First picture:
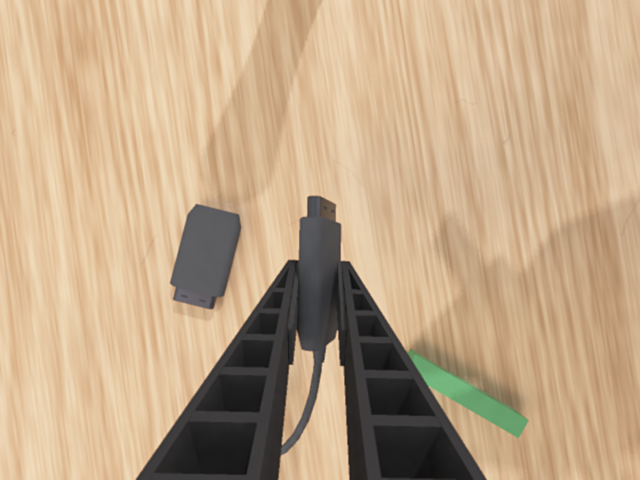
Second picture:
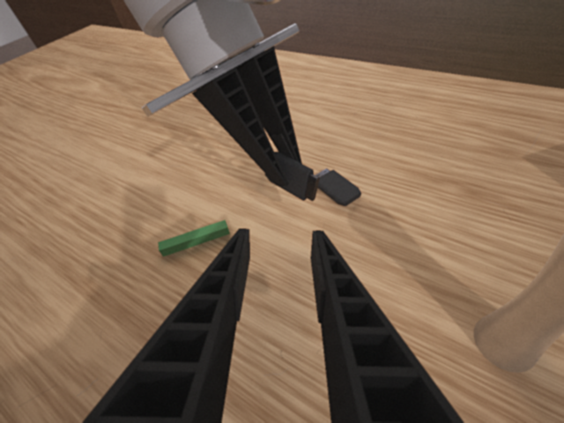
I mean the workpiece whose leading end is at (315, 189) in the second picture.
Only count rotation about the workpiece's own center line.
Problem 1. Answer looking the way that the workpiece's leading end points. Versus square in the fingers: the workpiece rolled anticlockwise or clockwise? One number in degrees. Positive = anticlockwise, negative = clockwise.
19
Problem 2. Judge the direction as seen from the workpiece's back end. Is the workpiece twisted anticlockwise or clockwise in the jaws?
Anticlockwise
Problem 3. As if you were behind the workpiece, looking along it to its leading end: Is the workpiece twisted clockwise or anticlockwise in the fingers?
Anticlockwise
